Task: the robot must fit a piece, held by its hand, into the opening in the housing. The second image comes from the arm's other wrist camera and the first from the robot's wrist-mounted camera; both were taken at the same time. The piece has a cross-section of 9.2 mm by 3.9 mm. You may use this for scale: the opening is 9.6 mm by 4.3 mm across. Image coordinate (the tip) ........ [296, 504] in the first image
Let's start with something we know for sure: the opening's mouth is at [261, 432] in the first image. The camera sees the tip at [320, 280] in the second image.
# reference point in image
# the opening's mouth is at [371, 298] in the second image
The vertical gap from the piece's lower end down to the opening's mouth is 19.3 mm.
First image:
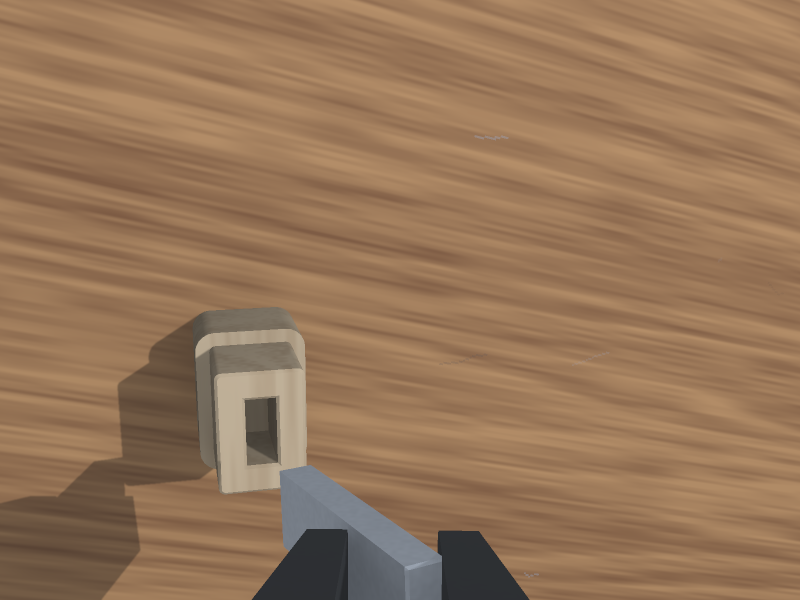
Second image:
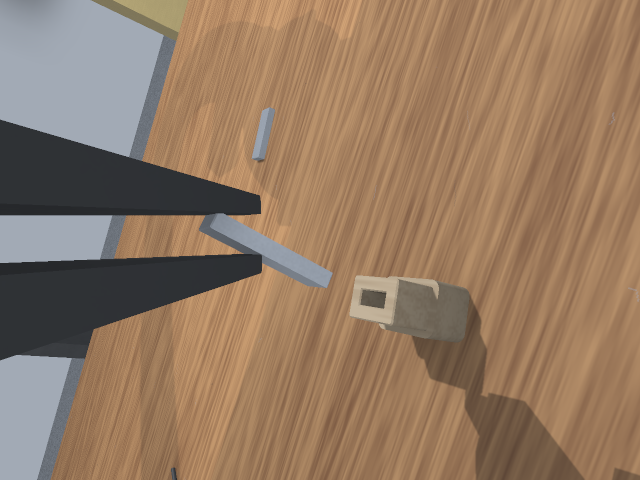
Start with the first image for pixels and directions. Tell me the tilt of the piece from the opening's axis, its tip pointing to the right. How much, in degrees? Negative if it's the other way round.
-15
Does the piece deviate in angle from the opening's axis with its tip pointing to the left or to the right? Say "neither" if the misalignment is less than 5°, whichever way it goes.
left
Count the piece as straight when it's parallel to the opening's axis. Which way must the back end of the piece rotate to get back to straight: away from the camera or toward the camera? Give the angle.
Away from the camera, 2°
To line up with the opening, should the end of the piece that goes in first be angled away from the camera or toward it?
toward
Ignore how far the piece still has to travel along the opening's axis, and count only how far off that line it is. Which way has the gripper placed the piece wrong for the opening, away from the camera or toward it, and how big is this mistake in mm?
Away from the camera, 2.2 mm.
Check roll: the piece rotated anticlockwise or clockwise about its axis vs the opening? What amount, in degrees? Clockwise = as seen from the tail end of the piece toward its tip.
0°
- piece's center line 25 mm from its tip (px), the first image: [395, 585]
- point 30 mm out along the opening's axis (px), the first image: [289, 535]
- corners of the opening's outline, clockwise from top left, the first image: [244, 401], [276, 398], [278, 463], [247, 466]
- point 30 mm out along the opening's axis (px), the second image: [278, 281]
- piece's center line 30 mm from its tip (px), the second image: [211, 223]
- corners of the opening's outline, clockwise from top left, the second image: [361, 289], [385, 292], [383, 308], [359, 304]
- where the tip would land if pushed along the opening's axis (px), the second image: [377, 291]
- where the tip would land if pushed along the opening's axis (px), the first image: [277, 443]
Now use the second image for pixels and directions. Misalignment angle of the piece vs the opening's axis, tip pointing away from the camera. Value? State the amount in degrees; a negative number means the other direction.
-6
